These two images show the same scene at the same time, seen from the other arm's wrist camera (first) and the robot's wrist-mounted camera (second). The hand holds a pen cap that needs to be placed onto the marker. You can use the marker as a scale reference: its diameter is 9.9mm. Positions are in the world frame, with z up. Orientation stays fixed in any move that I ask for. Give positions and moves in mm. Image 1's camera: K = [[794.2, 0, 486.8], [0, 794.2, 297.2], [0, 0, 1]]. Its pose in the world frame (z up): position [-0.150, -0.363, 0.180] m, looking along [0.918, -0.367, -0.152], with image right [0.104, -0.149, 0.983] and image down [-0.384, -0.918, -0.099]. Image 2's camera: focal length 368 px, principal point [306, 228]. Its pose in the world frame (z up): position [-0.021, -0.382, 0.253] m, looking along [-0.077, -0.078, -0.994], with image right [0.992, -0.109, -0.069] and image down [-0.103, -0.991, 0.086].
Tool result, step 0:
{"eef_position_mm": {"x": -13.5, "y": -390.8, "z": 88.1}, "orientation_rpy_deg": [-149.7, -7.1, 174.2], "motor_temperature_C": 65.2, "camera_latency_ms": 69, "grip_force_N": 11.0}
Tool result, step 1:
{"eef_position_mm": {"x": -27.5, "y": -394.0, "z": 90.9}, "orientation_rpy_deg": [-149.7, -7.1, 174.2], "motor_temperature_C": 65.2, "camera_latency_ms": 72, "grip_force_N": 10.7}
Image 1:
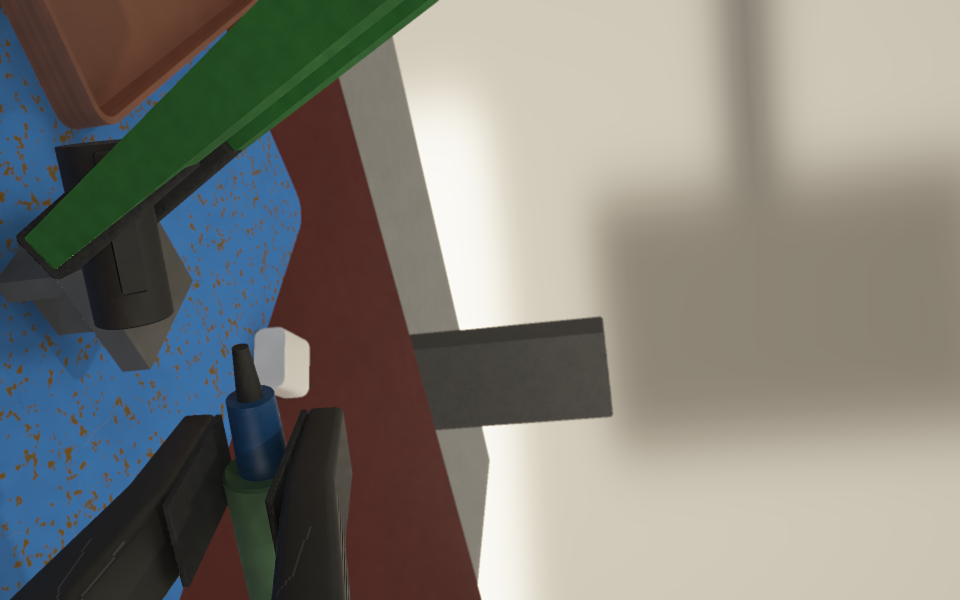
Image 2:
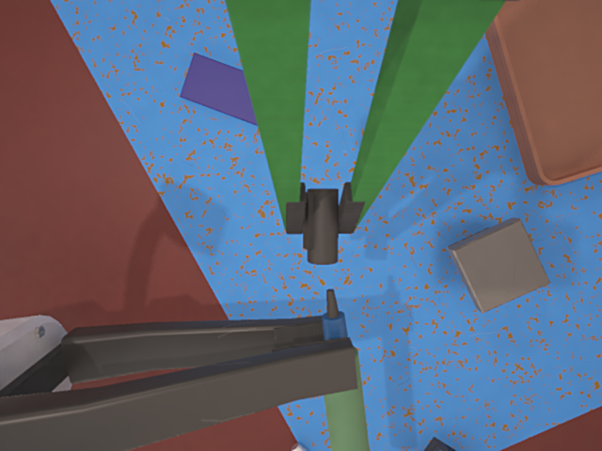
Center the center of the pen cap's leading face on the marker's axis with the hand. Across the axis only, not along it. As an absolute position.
{"x": -25.2, "y": -395.6, "z": 108.2}
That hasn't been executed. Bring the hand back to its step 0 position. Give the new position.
{"x": -13.5, "y": -390.8, "z": 88.1}
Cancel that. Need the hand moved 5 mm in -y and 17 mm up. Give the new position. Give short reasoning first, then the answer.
Now at {"x": -27.5, "y": -394.0, "z": 90.9}
Move by {"x": 0.0, "y": -5.0, "z": 17.0}
x: -27.5 + 0.0 = -27.5
y: -394.0 - 5.0 = -399.0
z: 90.9 + 17.0 = 107.9
Answer: {"x": -27.5, "y": -399.0, "z": 107.9}
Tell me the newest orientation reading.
[-149.7, -7.1, 174.2]
